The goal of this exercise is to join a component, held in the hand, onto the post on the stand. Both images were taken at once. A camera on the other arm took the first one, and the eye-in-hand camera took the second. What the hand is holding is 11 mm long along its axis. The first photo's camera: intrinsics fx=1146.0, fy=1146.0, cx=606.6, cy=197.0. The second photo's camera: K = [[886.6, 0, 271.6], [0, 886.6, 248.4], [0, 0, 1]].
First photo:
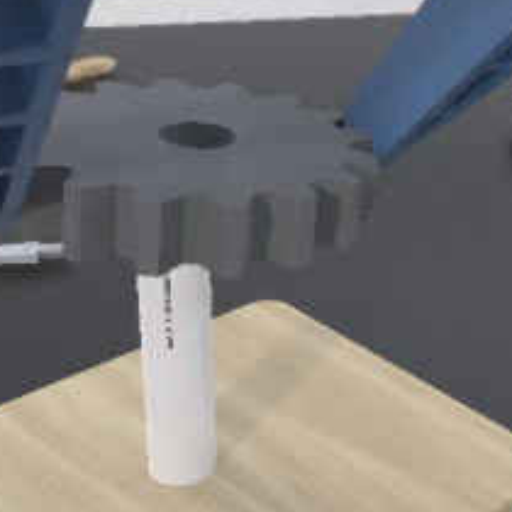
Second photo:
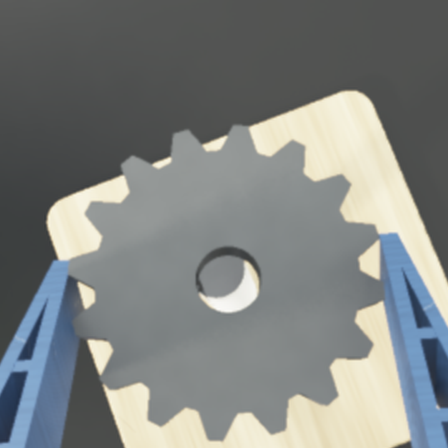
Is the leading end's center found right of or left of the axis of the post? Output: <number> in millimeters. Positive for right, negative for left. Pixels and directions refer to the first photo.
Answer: 4
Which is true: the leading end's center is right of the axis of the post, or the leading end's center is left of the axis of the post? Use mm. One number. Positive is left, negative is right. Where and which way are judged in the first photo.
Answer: -4
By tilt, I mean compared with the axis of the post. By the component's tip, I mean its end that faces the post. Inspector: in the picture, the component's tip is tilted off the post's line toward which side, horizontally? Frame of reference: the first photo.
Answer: Left
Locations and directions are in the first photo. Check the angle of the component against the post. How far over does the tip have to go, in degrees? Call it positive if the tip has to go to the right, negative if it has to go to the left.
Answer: +4.6°
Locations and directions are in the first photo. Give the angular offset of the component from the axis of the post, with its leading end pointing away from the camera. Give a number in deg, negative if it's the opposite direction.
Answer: -1.4
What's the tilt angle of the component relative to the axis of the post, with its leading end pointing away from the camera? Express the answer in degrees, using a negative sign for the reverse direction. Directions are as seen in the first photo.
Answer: -1.4
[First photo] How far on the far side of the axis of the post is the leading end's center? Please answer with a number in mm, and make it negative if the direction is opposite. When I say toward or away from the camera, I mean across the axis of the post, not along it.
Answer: -3
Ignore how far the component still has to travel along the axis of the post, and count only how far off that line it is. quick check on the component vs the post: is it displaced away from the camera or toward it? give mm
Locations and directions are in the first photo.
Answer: toward the camera, 3 mm
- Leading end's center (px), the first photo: (194, 199)
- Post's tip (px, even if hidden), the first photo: (171, 222)
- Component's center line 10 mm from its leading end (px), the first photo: (197, 142)
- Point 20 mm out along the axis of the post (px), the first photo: (166, 110)
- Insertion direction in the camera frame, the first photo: [-0.11, 0.91, 0.41]
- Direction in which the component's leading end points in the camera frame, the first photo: [-0.18, 0.92, 0.36]
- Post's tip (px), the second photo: (216, 269)
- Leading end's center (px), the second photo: (228, 286)
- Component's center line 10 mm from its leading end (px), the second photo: (228, 279)
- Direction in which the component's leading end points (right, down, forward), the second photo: [-0.06, 0.16, 0.99]
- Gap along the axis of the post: 6 mm
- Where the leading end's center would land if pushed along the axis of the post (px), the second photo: (230, 289)
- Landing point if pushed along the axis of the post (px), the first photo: (195, 230)
